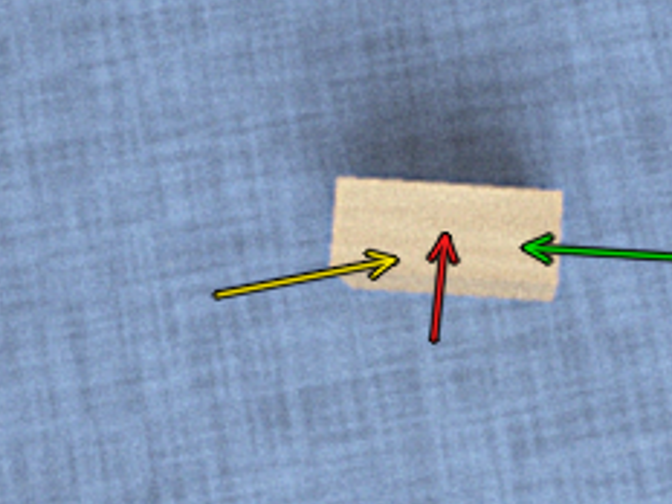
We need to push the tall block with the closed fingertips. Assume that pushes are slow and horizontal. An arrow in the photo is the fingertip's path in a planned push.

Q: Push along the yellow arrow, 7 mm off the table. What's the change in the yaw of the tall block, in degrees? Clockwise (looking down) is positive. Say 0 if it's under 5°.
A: 0

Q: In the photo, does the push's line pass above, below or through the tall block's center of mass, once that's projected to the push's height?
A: Through it

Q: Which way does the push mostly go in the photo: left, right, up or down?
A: right
